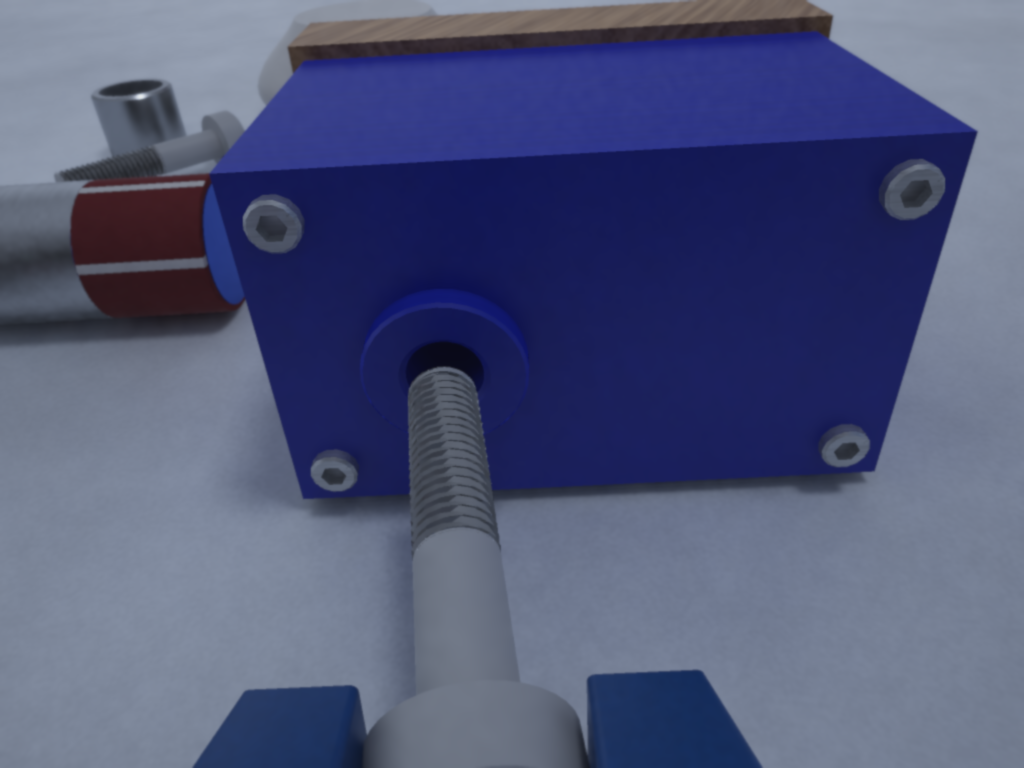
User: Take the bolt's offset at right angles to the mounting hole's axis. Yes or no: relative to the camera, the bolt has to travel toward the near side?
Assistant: Yes
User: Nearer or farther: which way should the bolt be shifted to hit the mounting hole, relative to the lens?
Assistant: Nearer
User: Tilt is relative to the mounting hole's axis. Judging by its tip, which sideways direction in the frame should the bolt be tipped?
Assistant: Right
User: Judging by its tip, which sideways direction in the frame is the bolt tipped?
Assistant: Left
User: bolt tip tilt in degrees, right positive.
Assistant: -6
